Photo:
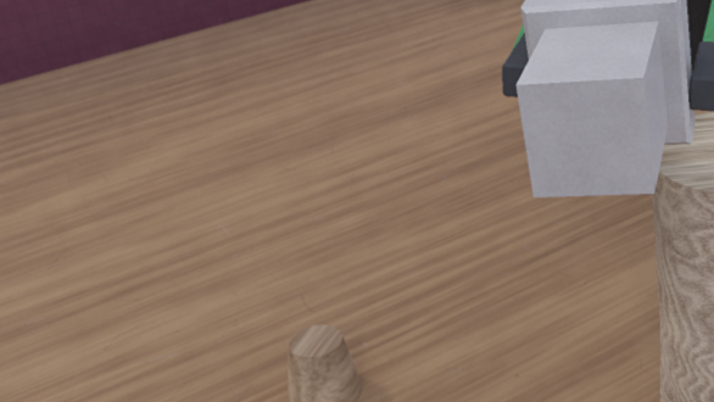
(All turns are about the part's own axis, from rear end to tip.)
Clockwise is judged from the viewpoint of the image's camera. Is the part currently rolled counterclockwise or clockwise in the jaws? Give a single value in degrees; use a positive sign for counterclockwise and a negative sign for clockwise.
7
